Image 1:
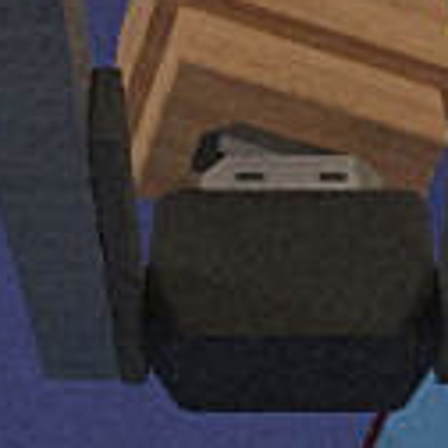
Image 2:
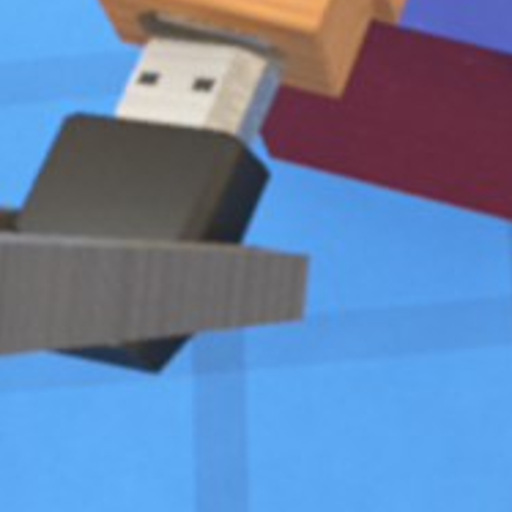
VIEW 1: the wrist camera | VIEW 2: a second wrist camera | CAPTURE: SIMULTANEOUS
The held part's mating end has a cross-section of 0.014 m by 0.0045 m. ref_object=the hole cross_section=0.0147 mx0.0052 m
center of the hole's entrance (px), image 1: [288, 168]
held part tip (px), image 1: [291, 180]
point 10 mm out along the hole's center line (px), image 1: [291, 227]
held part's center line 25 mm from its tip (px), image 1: [291, 340]
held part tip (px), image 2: [207, 54]
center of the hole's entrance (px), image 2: [211, 37]
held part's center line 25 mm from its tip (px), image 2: [95, 301]
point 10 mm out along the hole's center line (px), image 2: [171, 133]
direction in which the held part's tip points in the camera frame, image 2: [0.32, -0.89, 0.33]
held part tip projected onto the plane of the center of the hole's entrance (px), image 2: [214, 38]
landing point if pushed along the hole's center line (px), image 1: [291, 170]
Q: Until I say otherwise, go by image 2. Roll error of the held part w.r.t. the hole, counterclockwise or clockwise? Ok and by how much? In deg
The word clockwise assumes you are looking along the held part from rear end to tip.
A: counterclockwise, 20 degrees
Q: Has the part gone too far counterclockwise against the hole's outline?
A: Yes
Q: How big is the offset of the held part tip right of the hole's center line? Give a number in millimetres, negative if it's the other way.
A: 0.3
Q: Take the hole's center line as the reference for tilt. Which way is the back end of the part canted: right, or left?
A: It's canted left.
